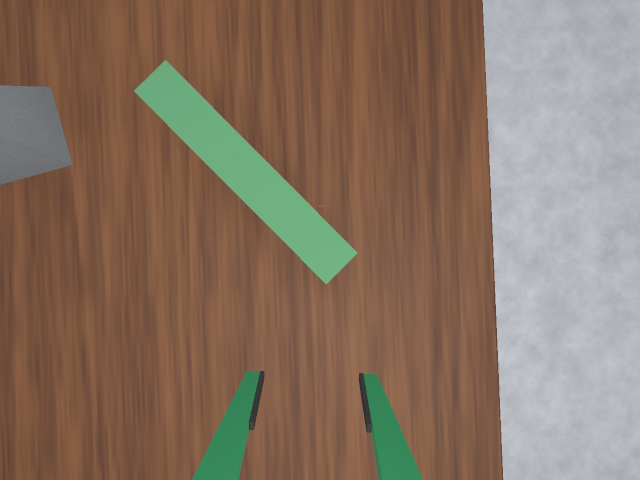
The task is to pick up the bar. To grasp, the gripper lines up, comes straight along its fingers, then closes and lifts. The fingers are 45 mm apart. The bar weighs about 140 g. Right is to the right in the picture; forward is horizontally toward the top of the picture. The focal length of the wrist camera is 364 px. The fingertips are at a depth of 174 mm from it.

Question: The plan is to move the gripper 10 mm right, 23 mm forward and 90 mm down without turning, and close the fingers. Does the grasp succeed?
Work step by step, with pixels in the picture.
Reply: Open fingertips: (295, 297) and (357, 299)
Their height above the table: 7 mm
Way in: clear.
Between the pads: nothing. They close 12 mm to the side of it.
Answer: No
